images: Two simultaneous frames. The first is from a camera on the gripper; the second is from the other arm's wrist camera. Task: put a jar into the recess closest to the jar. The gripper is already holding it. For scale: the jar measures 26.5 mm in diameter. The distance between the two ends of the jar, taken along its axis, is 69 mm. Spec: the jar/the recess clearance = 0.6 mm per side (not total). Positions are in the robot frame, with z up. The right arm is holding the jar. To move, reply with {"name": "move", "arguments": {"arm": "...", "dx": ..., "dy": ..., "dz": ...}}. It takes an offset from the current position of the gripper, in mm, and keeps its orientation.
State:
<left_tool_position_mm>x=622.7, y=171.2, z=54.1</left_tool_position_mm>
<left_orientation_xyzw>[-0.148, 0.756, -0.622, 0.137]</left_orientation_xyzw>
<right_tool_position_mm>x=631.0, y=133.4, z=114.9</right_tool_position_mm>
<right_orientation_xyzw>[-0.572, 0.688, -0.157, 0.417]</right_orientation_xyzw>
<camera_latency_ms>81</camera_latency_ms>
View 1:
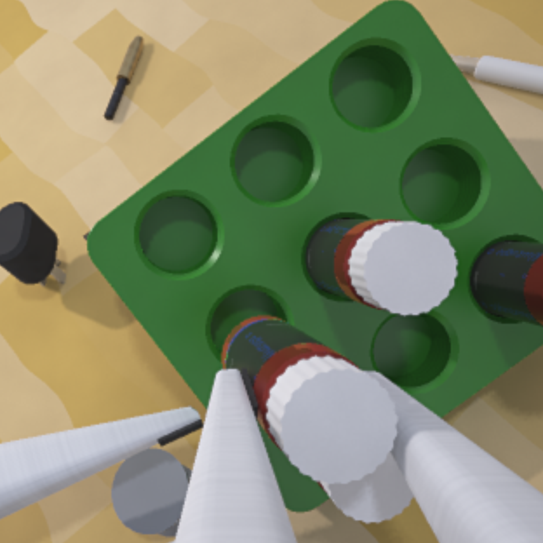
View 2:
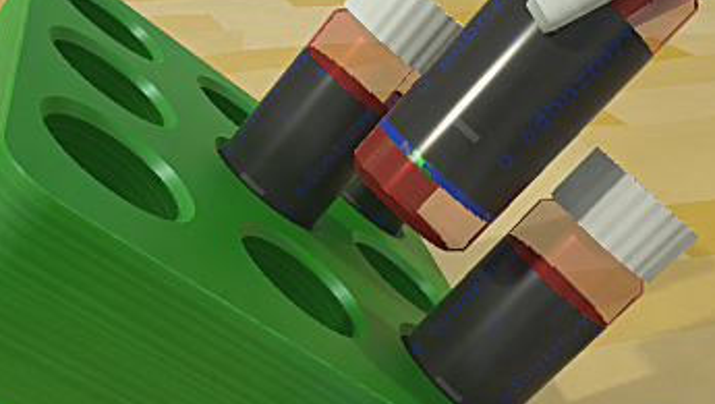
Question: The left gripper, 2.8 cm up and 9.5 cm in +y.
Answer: {"name": "move", "arguments": {"arm": "left", "dx": 0.0, "dy": 95.0, "dz": 28.0}}

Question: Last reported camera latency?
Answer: 81 ms
